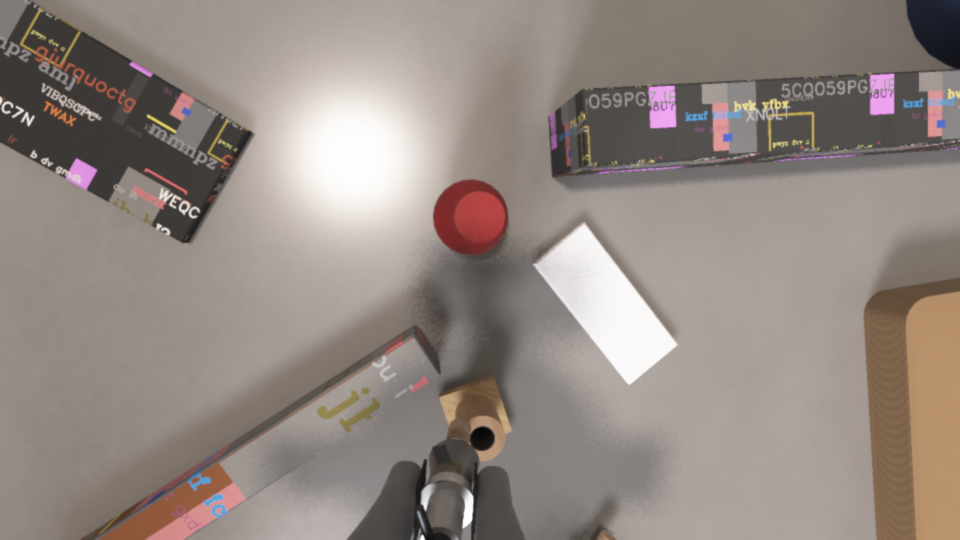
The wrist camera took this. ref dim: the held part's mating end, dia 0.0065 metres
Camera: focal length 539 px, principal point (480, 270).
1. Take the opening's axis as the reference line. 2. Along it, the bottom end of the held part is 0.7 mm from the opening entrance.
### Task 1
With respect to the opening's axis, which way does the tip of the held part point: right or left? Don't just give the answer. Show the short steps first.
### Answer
Tip at (459, 427)
30 mm back along its center line: (448, 492)
If it were straight, that would be at (468, 476)
The difference has a component of 22.8 px left
At about 4.24 px/mm, that's 22.8 / 4.24 = 5.4 mm
Its tail end leans asin(5.4 / 30) = 10° that way, so its tip points right
=> right
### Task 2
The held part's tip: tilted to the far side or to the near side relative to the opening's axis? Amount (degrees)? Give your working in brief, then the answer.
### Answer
Tip at (459, 427)
30 mm back along its center line: (448, 492)
If it were straight, that would be at (468, 476)
The difference has a component of 11.6 px to the far side
At about 4.0 px/mm, that's 11.6 / 4.0 = 2.9 mm
Its tail end leans asin(2.9 / 30) = 6° that way, so its tip points to the near side
=> 6 degrees to the near side
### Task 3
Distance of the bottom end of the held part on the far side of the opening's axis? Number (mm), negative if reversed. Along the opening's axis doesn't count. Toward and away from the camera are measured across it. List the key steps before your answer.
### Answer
Tip at (459, 427), opening at (482, 438)
Gap along the axis ≈ 0.7 mm
Pushed straight in, it lands at (459, 426)
Its miss has a component of 16.8 px to the near side
Scale that way ≈ 3.26 px/mm
Offset = 16.8 / 3.26 = 5.2 mm
=> -5.2
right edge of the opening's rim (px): (493, 435)
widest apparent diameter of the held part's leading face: 22 px
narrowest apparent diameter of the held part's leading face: 20 px
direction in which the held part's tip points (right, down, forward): [0.05, -0.22, 0.97]
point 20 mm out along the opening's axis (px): (490, 469)
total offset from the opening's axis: 7.7 mm
